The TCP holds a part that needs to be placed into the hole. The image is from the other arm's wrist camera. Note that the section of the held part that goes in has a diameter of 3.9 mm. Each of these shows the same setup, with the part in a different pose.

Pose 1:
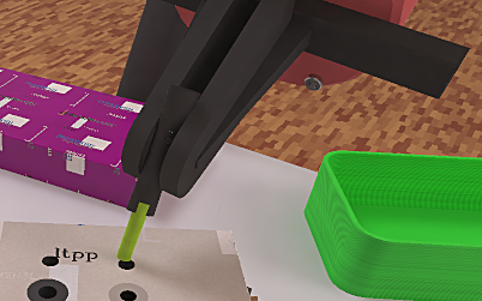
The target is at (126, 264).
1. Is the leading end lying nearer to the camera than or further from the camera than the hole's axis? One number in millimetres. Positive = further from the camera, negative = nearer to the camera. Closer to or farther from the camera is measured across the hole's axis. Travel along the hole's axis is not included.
1.7

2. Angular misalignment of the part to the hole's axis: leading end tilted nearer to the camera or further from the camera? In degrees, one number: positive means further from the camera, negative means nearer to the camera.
-12

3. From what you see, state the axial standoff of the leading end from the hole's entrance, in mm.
0.7

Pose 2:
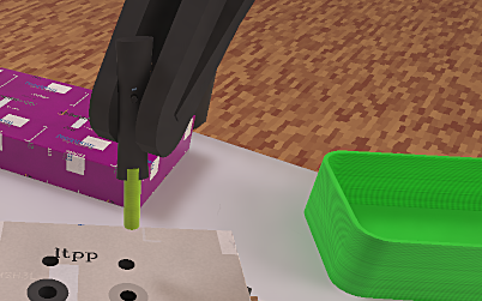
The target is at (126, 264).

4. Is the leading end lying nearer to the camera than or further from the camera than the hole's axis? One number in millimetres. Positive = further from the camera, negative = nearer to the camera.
0.2

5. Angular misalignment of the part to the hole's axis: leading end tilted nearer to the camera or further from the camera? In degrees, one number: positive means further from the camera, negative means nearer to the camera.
0

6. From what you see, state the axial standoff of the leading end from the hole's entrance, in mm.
12.1

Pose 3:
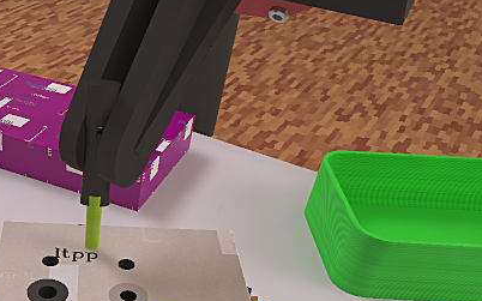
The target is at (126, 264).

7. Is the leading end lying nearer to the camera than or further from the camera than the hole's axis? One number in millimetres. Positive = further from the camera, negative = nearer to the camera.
4.7

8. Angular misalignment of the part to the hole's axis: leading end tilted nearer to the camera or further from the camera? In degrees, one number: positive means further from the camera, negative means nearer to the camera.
1

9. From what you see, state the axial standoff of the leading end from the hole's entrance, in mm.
1.4
